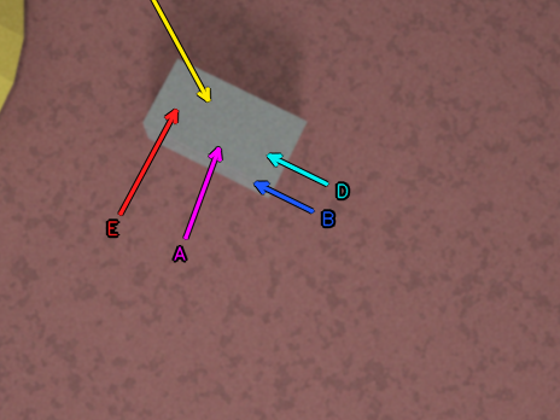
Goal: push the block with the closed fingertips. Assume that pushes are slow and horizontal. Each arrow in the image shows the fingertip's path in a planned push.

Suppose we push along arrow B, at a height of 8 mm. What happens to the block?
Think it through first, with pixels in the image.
The push goes from [311, 211] to [256, 183].
In the image, it goes mostly left.
The center of mass is at [224, 130].
The push's line passes below the center of mass.
Pushing left, below the center of mass, turns it clockwise.
Answer: It slides, and turns clockwise by about 20° (seen from above).
